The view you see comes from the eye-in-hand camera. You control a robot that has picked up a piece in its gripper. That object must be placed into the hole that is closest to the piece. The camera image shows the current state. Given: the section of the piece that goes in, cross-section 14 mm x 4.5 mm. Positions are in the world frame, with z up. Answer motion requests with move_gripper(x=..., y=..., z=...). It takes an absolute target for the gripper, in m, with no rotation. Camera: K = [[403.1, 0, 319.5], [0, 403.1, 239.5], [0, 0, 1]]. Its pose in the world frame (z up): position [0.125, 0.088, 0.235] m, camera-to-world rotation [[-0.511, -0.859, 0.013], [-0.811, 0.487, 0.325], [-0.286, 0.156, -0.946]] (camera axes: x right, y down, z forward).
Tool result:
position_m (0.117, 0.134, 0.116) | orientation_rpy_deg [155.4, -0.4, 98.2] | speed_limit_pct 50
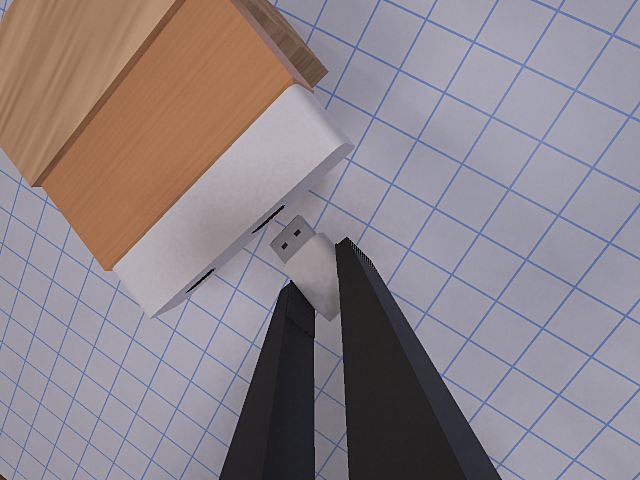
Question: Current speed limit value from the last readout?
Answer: 50%
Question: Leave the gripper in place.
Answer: move_gripper(x=0.117, y=0.134, z=0.116)
